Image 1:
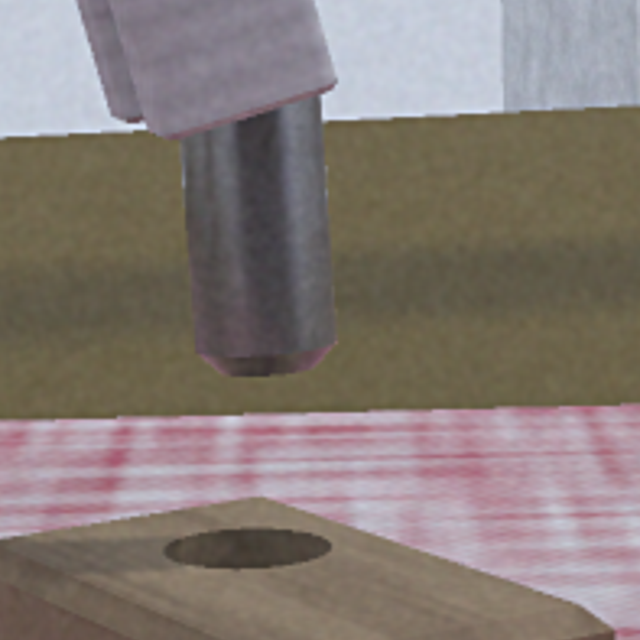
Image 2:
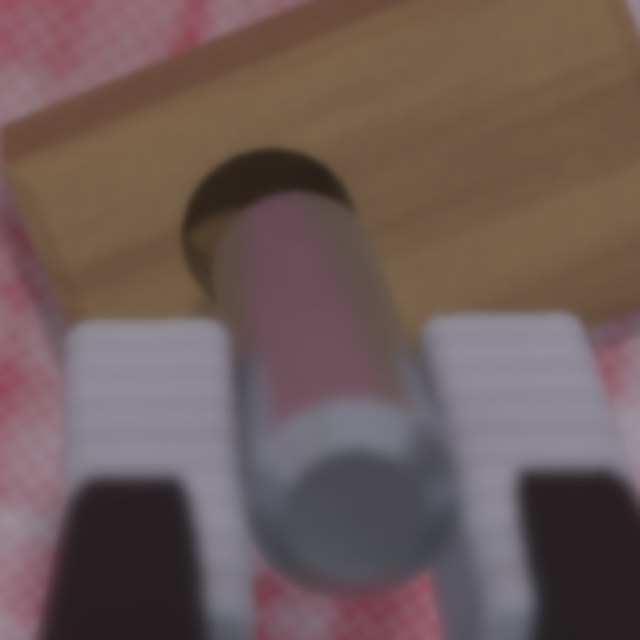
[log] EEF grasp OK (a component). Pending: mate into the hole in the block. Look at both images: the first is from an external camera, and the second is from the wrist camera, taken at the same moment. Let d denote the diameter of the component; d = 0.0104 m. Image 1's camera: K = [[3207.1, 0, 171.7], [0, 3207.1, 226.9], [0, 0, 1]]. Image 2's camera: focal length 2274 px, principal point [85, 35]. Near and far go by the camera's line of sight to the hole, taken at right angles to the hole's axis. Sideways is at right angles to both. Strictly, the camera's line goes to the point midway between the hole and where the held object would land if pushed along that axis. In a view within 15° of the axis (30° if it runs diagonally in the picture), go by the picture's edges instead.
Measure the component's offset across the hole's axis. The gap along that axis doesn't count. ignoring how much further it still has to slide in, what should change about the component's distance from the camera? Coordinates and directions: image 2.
make it farther
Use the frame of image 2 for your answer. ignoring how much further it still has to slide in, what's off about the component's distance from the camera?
it's too close
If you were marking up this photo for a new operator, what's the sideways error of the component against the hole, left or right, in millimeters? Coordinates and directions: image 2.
Right, 0.8 mm
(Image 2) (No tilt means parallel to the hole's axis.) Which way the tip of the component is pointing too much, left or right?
It points too much to the right.
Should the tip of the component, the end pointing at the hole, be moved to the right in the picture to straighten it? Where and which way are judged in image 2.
No
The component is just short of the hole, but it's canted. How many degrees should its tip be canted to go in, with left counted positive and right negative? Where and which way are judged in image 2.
+3°
